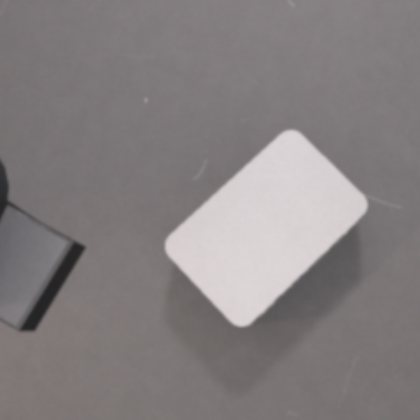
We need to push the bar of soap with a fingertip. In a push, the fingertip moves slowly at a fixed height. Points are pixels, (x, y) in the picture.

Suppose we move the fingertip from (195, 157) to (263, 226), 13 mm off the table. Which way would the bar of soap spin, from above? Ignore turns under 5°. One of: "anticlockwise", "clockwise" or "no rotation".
no rotation
